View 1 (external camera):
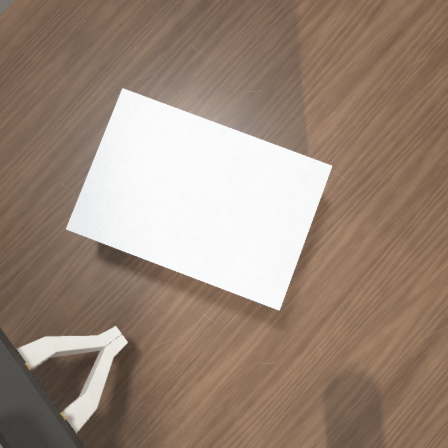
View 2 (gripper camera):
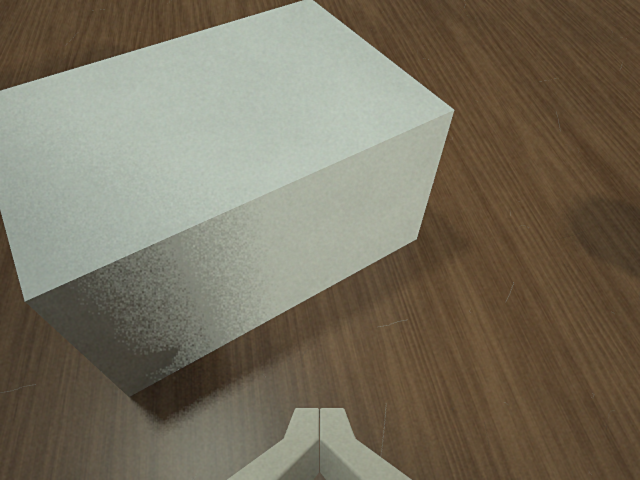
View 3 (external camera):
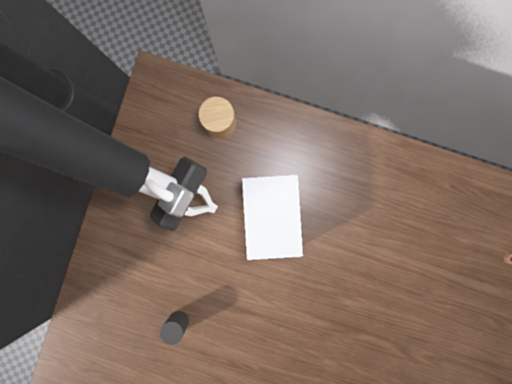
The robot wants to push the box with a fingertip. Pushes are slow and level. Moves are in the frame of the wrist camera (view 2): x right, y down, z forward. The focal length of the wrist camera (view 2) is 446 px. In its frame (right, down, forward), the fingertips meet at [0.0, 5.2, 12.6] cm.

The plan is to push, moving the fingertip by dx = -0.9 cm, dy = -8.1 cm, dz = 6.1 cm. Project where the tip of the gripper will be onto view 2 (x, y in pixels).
[297, 169]

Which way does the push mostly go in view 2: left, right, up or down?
up

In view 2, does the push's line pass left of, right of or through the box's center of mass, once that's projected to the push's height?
Right of it

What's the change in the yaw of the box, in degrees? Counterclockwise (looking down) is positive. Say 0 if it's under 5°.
22
